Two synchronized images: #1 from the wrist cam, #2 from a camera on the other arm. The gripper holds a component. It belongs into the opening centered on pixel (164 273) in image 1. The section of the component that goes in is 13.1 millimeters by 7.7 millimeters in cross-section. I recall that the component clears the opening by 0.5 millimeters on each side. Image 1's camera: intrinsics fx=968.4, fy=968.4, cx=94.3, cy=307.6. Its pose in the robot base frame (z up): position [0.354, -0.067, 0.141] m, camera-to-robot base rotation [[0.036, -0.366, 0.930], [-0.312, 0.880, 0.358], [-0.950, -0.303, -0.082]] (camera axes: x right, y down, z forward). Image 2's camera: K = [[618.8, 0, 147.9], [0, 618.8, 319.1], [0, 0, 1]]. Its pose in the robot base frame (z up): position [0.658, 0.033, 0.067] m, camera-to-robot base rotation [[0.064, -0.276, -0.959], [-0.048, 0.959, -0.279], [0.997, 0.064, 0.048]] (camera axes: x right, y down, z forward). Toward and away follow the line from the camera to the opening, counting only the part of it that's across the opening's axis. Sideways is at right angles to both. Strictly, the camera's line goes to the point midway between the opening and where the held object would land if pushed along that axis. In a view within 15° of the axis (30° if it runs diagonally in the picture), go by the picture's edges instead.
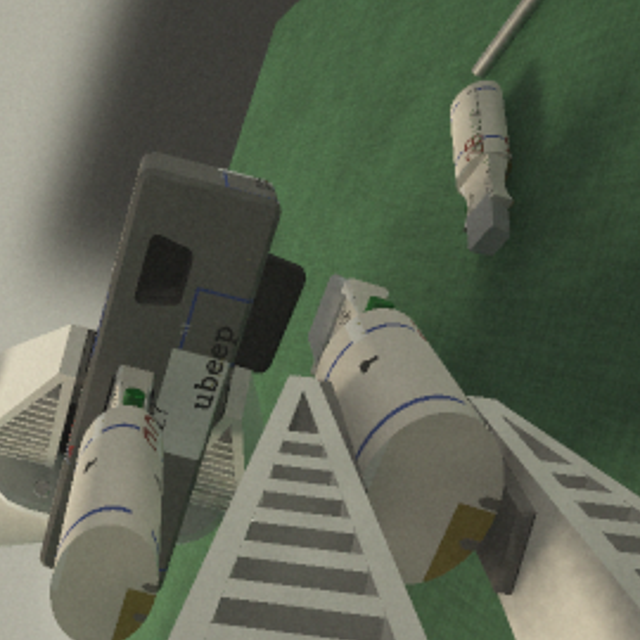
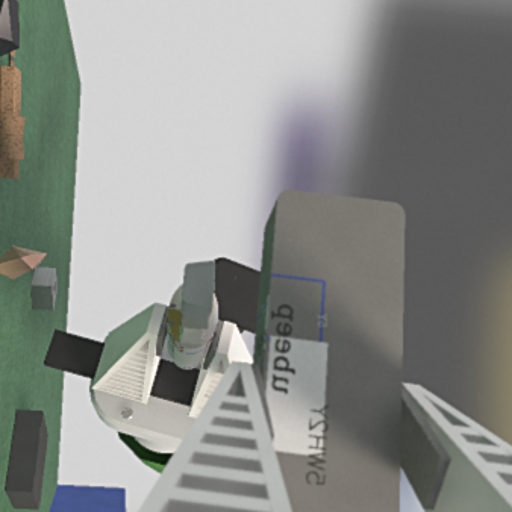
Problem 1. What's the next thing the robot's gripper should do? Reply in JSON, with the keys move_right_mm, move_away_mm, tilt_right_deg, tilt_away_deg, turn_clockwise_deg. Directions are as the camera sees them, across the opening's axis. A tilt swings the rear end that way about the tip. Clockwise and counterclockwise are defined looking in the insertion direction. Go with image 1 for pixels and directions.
{"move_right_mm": -29.6, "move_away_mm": -9.8, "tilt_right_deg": 0, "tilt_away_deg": 3, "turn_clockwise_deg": -2}
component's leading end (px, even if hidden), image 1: [339, 312]
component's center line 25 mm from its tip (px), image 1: [362, 361]
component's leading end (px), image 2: [198, 283]
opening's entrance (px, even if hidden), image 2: [334, 303]
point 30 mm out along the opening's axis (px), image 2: [302, 336]
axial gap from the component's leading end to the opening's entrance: 9.8 mm
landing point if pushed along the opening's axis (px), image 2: [202, 269]
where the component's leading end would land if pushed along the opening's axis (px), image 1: [331, 294]
